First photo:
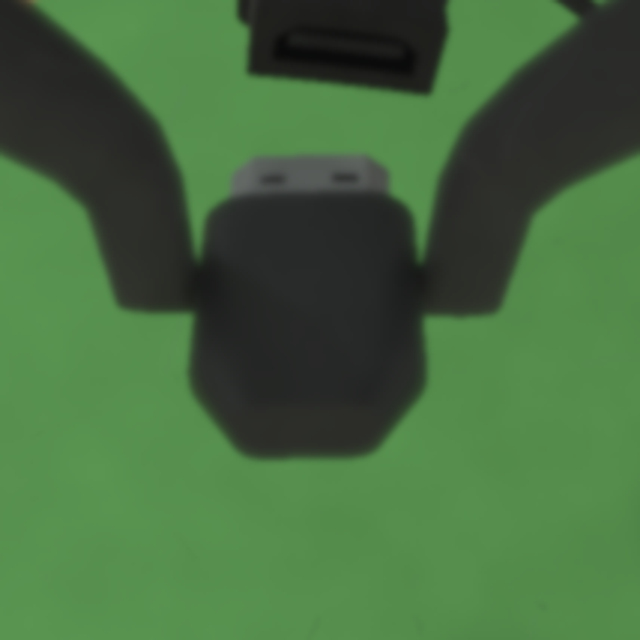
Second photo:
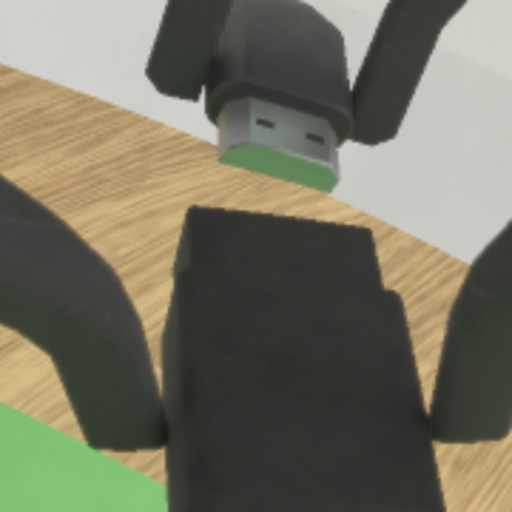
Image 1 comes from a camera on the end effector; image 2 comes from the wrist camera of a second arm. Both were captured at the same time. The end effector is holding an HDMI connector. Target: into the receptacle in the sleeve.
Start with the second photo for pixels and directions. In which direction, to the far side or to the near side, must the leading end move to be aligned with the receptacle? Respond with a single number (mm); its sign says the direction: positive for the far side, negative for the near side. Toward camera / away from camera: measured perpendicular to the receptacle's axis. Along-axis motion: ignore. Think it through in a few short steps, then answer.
The second photo: leading end at (283, 166), receptacle at (271, 249)
The first photo: leading end at (310, 173), receptacle at (346, 49)
Let g be the gap along the axis, d the offset away from the second photo's camera, and s the offset to the right in the second photo
s ≈ 2.4 mm
In the second photo it looks 9.8 mm out along the axis: 0.64 g - 0.77 d + 0.01 s = 9.8
In the first photo it looks 11.4 mm out along the axis: 0.56 g + 0.72 d - 0.41 s = 11.4
Solving: g = 18.6 mm, d = 2.7 mm
=> -2.7
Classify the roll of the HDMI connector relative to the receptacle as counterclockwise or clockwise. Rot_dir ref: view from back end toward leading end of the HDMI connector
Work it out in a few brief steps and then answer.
Across its leading end, its midline runs from (225, 150) to (339, 183)
Matched to the receptacle, that would run from (222, 158) to (343, 176)
So it's rolled about 10° counterclockwise
=> Counterclockwise
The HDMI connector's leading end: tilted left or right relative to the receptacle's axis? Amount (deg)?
3° left
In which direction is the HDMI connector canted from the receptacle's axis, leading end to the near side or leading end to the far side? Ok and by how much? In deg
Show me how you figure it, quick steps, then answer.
Leading end at (283, 166)
30 mm back along its center line: (274, 25)
If it were straight, that would be at (264, 43)
The difference has a component of 17.4 px to the near side
At about 6.15 px/mm, that's 17.4 / 6.15 = 2.8 mm
Its back end leans asin(2.8 / 30) = 5° that way, so its leading end points to the far side
=> 5° to the far side
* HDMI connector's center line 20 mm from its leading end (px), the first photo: (308, 311)
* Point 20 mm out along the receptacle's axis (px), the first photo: (349, 172)
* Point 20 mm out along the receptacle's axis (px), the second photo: (257, 143)
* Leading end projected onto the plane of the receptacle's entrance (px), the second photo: (298, 265)
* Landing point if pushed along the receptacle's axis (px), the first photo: (310, 59)
